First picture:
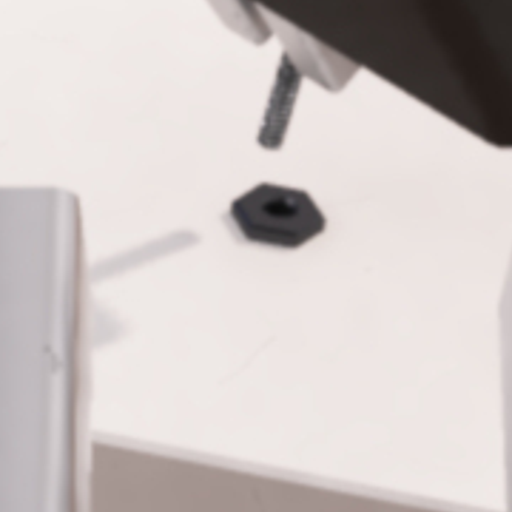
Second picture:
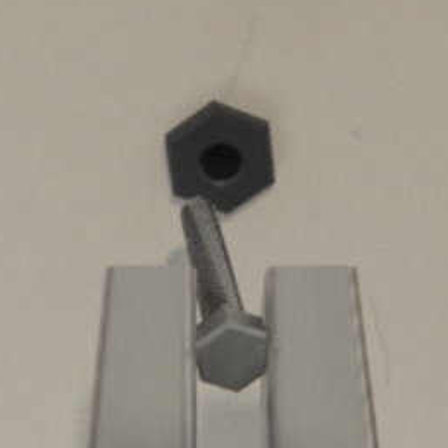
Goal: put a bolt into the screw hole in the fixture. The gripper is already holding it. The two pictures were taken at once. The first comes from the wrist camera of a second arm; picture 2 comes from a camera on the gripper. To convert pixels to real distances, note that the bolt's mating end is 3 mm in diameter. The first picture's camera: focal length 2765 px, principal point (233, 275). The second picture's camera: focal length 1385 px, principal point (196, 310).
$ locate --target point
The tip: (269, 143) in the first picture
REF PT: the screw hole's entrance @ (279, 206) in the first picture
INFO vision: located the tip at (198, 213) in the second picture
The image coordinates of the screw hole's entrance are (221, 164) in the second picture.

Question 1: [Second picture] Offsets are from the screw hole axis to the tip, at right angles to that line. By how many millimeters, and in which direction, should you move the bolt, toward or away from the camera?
0.7 mm toward the camera

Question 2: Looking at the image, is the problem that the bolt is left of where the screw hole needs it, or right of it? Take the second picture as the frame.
It's left of it.

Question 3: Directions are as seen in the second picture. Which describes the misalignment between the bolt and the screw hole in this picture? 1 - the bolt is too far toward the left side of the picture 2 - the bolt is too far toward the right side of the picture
1

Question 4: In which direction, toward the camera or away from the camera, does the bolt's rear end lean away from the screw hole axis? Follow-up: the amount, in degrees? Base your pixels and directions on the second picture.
Toward, 4.2 degrees

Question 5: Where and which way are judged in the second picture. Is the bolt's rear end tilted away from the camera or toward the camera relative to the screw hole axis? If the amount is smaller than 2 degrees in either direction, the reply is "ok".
Toward

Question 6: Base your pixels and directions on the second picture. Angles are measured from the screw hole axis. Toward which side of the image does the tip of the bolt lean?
Left

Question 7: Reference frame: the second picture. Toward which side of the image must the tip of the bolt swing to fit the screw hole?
Right
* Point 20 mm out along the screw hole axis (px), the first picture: (308, 43)
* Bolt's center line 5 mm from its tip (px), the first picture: (281, 103)
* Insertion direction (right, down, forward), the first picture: [-0.13, 0.80, 0.59]
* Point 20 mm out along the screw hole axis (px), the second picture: (232, 285)
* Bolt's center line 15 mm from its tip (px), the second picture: (218, 296)
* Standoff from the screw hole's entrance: 7.0 mm
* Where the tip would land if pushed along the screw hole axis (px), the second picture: (195, 174)
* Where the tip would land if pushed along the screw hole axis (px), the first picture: (259, 199)

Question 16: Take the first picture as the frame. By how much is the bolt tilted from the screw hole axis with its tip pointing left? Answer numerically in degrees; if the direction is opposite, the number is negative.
5.9
